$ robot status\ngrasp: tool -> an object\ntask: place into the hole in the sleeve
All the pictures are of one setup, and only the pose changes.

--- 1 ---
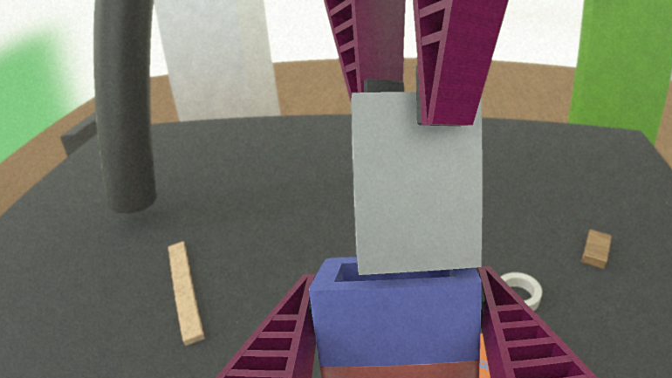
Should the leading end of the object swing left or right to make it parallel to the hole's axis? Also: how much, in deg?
1.4° right

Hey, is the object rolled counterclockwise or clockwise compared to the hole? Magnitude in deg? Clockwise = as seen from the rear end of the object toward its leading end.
7.5° counterclockwise

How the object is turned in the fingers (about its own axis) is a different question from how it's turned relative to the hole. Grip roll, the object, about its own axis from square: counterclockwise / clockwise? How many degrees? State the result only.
26.4° clockwise

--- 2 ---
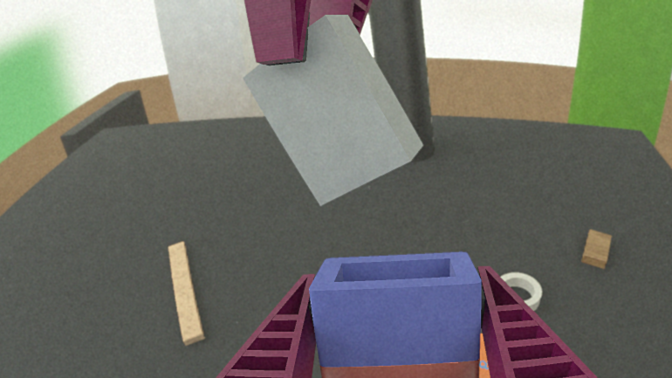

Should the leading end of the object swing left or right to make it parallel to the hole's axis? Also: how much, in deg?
26.9° left

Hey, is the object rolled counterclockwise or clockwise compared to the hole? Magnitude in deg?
19.1° clockwise

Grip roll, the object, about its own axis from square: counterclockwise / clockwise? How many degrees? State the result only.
5.2° clockwise

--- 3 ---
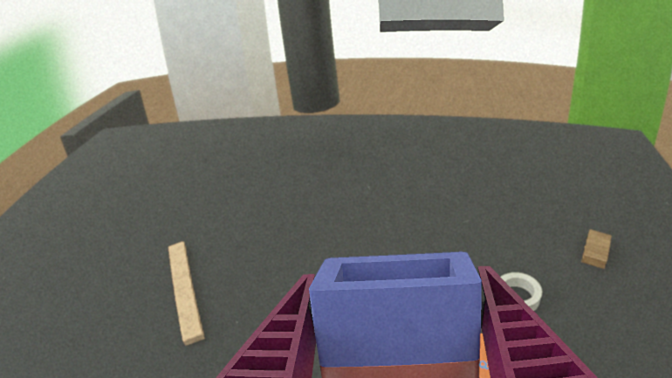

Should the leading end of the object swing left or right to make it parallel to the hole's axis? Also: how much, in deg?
0.0°

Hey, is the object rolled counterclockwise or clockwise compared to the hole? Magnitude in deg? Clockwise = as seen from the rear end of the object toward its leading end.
3.2° counterclockwise

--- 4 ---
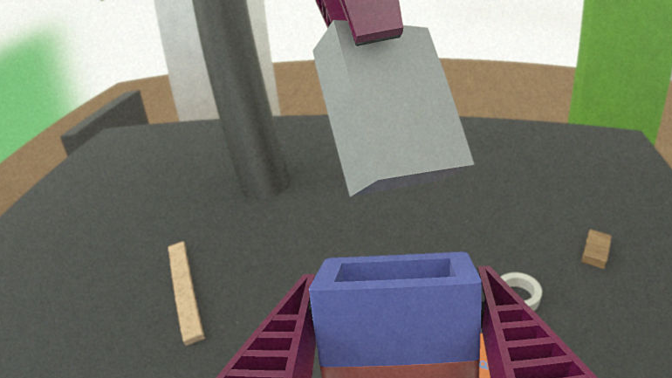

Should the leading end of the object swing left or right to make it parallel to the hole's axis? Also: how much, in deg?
13.2° left

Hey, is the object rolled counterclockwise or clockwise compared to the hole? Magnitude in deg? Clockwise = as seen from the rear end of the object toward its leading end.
35.4° counterclockwise

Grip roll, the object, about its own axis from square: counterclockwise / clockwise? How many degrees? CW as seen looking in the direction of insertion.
25.7° counterclockwise

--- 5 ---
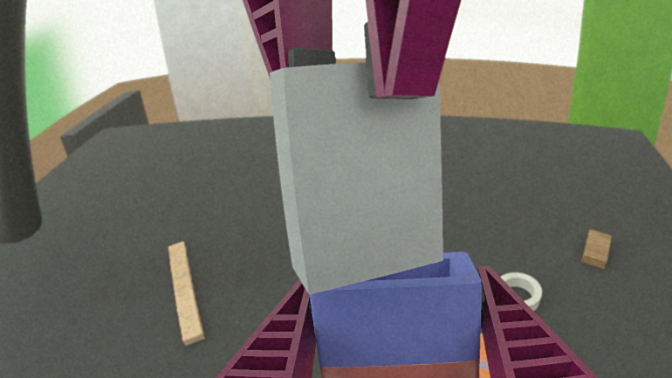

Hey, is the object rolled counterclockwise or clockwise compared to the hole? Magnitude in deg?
25.9° counterclockwise

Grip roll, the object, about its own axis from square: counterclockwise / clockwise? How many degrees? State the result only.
23.9° clockwise

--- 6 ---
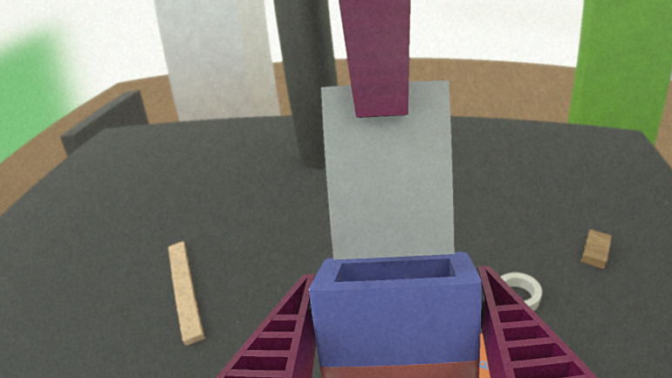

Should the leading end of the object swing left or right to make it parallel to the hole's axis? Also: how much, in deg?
0.0°

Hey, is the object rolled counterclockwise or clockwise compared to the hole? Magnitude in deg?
0.0°

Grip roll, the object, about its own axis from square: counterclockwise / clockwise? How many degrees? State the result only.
0.0°
